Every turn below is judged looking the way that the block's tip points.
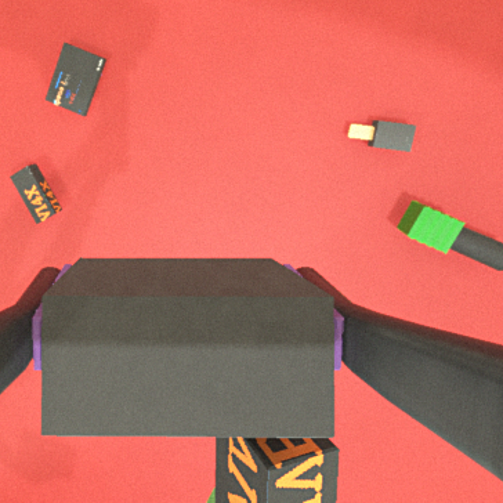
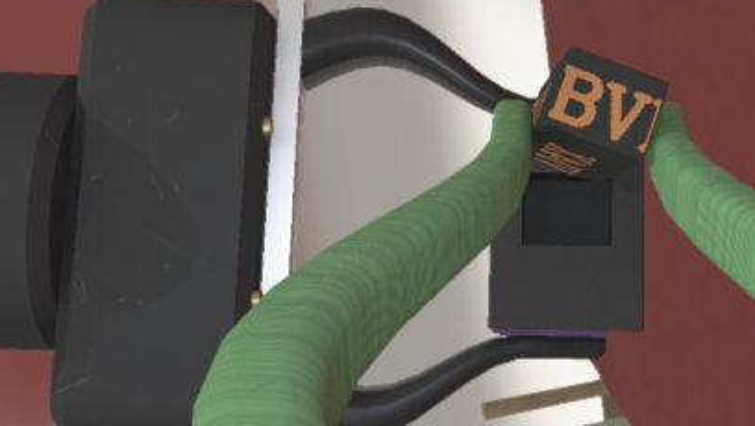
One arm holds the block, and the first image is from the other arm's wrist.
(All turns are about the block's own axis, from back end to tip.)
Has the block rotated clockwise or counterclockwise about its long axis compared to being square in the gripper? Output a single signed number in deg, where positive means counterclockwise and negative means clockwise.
-19

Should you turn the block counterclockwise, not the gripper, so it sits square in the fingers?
yes

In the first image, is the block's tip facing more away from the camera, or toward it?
toward
